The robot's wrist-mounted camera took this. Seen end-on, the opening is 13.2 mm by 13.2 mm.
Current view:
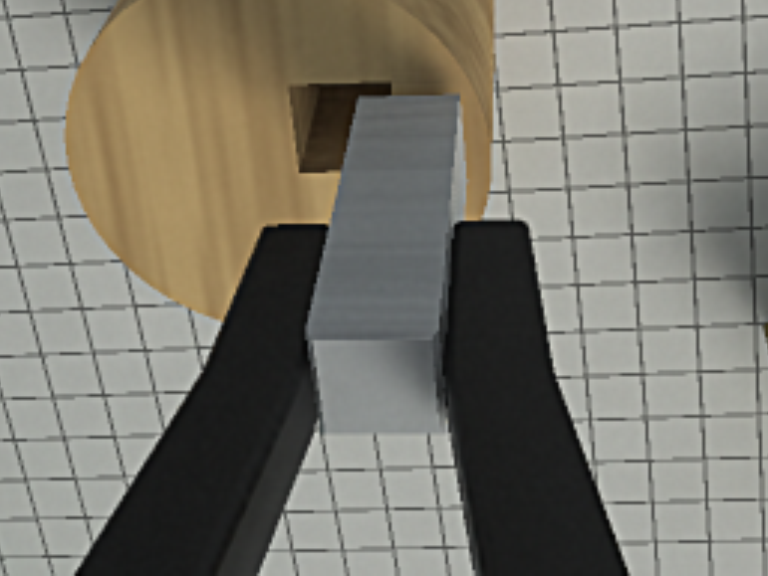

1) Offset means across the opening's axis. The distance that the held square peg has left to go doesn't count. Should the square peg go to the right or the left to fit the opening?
It should go to the left.
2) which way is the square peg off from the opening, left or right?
right
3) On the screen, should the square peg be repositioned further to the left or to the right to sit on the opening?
It should be repositioned further to the left.
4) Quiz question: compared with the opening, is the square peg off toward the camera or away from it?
Toward it
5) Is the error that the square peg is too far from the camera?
No
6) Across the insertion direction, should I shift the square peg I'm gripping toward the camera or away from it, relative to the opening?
I should shift it away from the camera.
